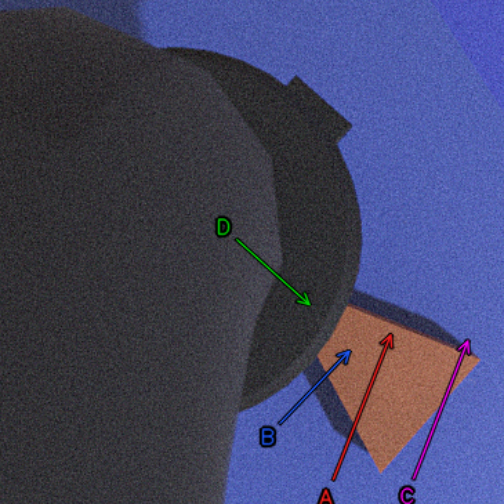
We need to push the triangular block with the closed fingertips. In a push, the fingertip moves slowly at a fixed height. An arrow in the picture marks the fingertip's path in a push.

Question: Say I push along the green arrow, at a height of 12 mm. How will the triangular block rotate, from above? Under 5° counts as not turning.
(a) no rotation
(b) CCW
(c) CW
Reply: a
